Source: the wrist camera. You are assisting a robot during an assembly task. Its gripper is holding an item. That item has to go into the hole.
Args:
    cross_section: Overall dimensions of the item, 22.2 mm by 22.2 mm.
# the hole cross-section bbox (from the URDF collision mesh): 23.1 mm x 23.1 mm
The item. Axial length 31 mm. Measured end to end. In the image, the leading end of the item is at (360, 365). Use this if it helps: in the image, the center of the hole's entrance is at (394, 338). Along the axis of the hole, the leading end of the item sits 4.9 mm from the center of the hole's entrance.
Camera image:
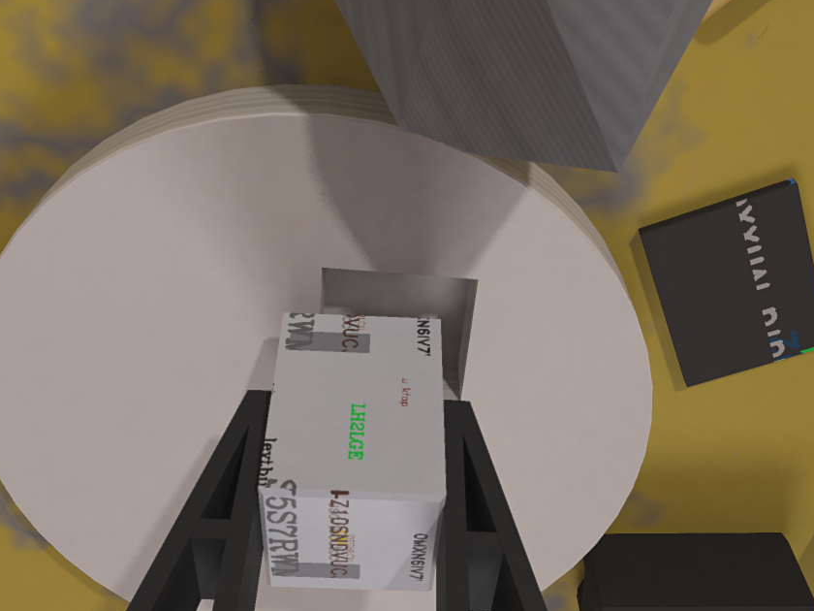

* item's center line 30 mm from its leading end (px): (350, 542)
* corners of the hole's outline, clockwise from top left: (321, 267), (478, 279), (460, 402), (316, 392)
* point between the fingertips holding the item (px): (358, 422)
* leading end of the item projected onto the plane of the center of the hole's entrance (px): (362, 346)
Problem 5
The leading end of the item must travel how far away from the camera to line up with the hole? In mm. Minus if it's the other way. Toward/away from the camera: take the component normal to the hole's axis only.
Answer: -1.9
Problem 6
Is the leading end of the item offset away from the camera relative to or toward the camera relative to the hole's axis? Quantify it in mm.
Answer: away, 1.9 mm
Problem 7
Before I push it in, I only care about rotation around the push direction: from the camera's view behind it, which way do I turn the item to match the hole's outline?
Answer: Clockwise
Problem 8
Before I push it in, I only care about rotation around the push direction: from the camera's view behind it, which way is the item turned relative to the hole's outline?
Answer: Counterclockwise
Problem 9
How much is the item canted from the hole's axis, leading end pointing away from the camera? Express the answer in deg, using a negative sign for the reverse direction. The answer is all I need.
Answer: -12
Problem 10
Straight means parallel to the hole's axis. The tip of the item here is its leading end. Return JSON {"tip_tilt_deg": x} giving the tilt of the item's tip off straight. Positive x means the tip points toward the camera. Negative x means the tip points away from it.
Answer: {"tip_tilt_deg": 12}
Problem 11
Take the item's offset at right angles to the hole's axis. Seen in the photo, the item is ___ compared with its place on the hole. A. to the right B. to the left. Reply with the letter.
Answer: B
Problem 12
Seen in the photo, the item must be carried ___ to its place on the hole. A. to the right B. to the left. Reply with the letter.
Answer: A
